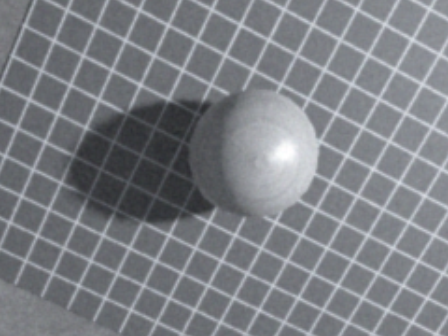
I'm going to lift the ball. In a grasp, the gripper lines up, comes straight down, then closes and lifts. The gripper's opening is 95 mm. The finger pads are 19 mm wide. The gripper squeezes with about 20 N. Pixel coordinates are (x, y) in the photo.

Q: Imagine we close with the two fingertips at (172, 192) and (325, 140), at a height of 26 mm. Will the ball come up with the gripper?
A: Yes
